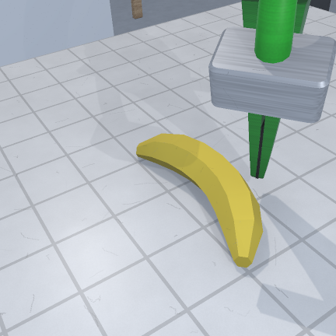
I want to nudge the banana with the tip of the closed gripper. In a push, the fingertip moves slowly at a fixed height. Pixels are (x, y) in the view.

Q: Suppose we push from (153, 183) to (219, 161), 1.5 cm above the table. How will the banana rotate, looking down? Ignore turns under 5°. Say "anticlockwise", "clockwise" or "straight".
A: clockwise
